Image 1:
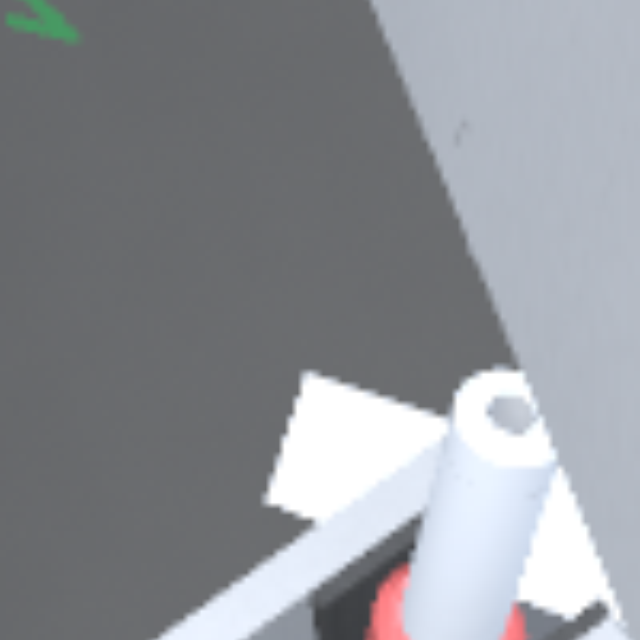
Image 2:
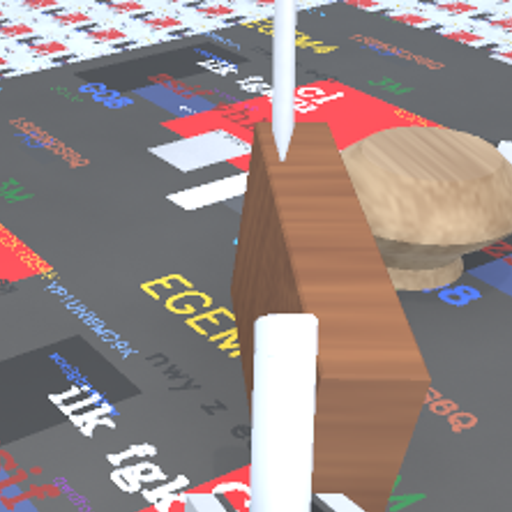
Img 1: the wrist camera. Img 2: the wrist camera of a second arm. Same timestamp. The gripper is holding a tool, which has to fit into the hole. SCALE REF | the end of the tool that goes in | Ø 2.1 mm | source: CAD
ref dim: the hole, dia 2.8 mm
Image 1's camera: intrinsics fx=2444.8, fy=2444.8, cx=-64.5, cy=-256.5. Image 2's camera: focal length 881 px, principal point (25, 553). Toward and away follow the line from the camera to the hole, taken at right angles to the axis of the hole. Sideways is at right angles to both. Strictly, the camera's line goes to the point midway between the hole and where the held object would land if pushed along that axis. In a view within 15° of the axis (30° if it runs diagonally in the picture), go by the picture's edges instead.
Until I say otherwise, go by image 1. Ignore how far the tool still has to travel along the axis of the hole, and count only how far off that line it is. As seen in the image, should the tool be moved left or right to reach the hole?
Right
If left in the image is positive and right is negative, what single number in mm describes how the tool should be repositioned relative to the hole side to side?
-4.0 mm
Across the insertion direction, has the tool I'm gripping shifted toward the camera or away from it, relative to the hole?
It has shifted toward the camera.
